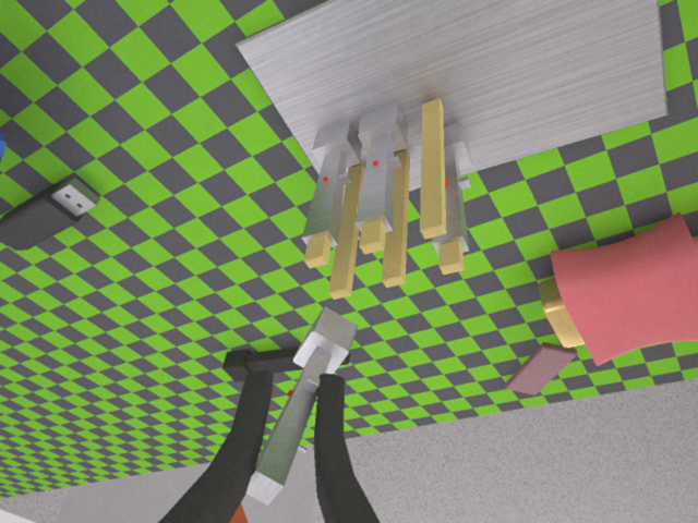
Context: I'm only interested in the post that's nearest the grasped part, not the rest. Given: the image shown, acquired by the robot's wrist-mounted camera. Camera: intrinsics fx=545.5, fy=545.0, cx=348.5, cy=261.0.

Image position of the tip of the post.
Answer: (339, 295)
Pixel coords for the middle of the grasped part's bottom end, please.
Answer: (331, 330)
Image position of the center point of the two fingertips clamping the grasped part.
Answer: (296, 380)
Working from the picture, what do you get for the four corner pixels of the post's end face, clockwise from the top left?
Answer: (328, 293), (345, 289), (350, 296), (333, 300)
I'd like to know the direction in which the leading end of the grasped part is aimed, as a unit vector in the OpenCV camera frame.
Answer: [0.25, -0.52, 0.82]
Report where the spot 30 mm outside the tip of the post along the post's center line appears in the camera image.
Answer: (325, 394)
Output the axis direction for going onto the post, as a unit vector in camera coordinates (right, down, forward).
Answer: [0.10, -0.74, 0.67]
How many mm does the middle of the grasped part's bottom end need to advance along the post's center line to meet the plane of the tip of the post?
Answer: 12.6 mm
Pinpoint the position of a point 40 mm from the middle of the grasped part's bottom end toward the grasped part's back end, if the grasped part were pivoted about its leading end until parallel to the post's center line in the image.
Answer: (308, 489)
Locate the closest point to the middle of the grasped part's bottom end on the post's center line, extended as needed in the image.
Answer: (334, 333)
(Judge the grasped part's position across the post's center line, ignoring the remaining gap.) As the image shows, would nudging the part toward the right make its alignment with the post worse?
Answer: No
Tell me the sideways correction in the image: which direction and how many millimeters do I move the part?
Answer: Right, 0.7 mm
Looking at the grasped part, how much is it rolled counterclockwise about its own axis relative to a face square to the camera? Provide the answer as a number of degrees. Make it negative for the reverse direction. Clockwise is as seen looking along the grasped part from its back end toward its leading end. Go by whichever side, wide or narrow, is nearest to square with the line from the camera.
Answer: -8
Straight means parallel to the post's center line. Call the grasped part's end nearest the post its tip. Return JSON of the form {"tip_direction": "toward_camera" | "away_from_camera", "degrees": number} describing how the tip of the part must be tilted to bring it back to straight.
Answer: {"tip_direction": "toward_camera", "degrees": 14}
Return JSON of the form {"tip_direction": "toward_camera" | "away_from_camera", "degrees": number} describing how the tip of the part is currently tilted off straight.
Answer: {"tip_direction": "away_from_camera", "degrees": 14}
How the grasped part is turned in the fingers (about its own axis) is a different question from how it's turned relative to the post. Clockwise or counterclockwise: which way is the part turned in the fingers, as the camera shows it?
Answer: clockwise
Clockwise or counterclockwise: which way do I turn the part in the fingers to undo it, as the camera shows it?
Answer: counterclockwise
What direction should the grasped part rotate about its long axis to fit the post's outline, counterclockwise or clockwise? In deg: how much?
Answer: Clockwise, 39 degrees
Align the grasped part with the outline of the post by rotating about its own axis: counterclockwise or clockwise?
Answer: Clockwise
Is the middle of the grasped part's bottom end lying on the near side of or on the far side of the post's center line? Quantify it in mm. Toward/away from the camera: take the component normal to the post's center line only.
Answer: Near side, 1.0 mm
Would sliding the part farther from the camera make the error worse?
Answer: No
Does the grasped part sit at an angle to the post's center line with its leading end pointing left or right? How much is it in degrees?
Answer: Right, 10 degrees
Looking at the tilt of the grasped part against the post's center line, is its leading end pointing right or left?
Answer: Right
